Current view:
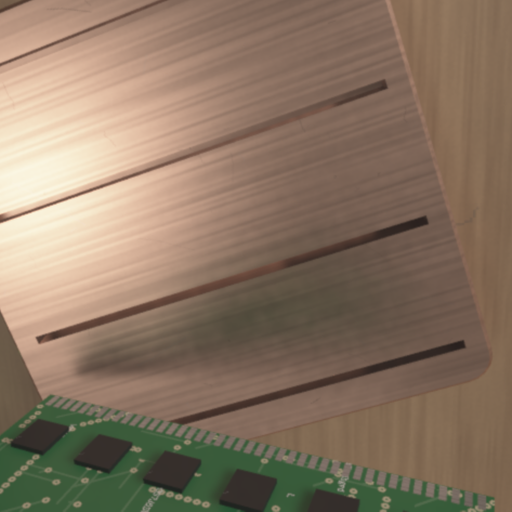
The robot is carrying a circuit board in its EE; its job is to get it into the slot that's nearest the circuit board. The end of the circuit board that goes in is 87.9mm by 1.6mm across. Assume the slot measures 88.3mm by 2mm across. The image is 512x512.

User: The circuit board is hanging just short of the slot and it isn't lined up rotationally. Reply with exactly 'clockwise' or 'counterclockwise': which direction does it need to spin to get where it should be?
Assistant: counterclockwise

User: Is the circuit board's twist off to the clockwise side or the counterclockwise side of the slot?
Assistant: clockwise

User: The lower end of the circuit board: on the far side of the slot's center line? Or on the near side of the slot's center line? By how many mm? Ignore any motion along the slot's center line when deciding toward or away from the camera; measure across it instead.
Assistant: 2.7 mm to the near side

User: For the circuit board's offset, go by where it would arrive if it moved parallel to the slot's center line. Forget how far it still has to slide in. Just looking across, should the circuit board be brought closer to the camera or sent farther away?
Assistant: farther away

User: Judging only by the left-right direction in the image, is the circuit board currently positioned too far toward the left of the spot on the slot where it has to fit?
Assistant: Yes

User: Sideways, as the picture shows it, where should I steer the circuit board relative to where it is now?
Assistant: Further right

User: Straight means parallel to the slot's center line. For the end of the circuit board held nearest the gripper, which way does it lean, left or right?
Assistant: left

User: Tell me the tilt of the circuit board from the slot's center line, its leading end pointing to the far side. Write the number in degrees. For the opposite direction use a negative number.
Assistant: 0

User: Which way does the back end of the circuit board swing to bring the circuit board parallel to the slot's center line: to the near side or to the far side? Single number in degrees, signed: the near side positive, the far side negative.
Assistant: 0

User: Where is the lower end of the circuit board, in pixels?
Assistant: [243, 442]

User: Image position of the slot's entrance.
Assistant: [265, 398]

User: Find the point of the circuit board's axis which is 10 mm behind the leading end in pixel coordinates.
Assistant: [224, 474]

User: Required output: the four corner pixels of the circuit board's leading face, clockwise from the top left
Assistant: [59, 395], [480, 493], [479, 501], [59, 402]

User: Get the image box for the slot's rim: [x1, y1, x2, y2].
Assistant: [91, 341, 457, 449]

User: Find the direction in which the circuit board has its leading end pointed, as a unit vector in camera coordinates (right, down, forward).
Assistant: [0.37, -0.22, 0.90]

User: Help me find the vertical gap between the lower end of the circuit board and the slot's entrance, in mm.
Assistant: 20.1

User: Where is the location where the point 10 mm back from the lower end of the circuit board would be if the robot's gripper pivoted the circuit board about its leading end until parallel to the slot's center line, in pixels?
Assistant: [240, 477]

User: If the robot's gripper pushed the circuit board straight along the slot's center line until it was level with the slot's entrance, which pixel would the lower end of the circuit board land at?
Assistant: [248, 385]
